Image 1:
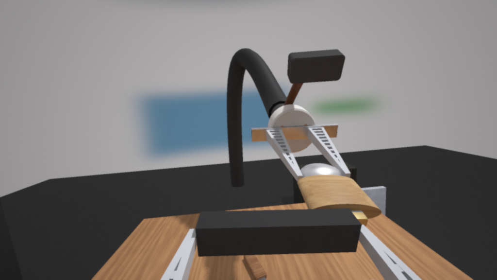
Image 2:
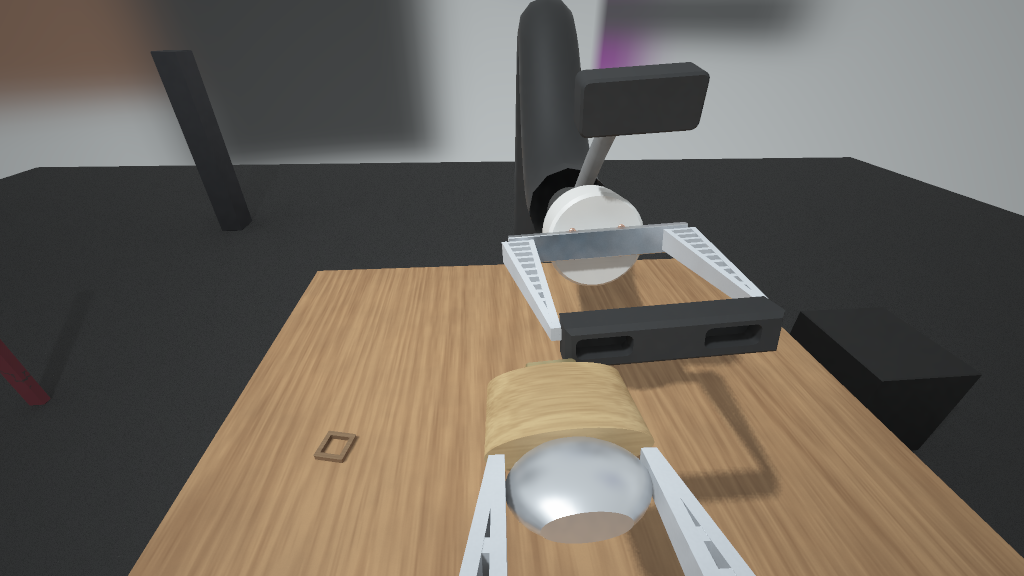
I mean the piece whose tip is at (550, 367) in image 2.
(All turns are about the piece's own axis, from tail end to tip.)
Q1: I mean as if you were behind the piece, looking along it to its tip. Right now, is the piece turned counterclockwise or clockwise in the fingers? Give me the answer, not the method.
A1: Counterclockwise

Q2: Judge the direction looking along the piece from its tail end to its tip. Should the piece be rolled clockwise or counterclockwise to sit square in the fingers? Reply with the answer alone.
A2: Clockwise

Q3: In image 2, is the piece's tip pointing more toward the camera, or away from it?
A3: Away

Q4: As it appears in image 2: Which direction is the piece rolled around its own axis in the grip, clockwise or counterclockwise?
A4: Counterclockwise
